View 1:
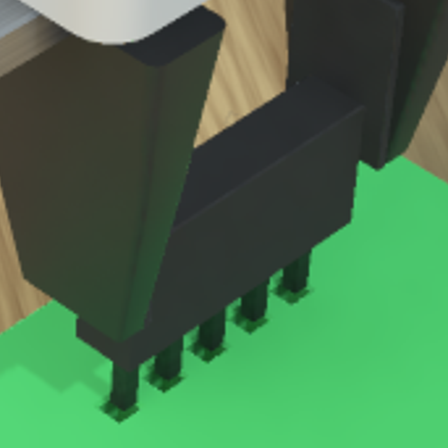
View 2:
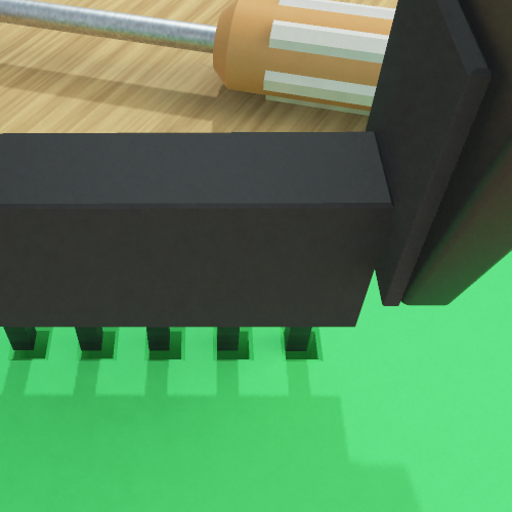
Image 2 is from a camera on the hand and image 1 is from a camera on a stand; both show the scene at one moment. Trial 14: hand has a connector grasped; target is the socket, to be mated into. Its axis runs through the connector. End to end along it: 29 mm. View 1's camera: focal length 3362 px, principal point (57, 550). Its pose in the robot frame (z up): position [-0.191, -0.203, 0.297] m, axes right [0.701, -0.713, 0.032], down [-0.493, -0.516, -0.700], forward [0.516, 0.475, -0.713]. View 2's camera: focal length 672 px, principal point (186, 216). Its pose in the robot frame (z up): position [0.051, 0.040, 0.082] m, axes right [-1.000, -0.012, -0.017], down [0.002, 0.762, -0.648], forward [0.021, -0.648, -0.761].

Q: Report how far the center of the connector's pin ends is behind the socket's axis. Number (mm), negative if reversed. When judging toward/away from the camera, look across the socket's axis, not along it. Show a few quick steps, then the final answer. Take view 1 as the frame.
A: View 1: bottom at (210, 342), socket at (206, 345)
View 2: bottom at (159, 341), socket at (165, 342)
Let g be the gap along the axis, d the offset away from view 1's camera, and s the offset to the right in view 1
s ≈ 0.5 mm
In view 1 it looks 0.4 mm out along the axis: 0.74 g + 0.67 d = 0.4
In view 2 it looks 0.2 mm out along the axis: 0.5 g - 0.48 d + 0.72 s = 0.2
Solving: g = 0.1 mm, d = 0.5 mm
Answer: 0.5

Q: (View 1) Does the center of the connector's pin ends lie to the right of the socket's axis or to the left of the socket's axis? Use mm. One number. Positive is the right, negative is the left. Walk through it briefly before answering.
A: Bottom at (210, 342), socket at (206, 345)
Gap along the axis ≈ 0.2 mm
Pushed straight in, it lands at (210, 343)
Its miss has a component of 3.9 px to the right
Scale that way ≈ 7.88 px/mm
Offset = 3.9 / 7.88 = 0.5 mm
Answer: 0.5

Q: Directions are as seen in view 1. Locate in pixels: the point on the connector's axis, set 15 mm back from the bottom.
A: (218, 252)

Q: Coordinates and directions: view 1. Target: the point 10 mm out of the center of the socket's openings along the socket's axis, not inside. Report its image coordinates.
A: (211, 286)

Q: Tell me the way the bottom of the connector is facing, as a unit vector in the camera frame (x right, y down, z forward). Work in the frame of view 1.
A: [-0.03, 0.70, 0.71]

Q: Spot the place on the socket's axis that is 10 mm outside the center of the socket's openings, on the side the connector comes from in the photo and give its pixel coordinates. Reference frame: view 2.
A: (161, 295)

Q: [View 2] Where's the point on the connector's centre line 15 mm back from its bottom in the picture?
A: (152, 266)

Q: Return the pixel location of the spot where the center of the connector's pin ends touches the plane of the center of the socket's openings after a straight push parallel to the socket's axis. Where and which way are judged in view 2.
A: (159, 342)
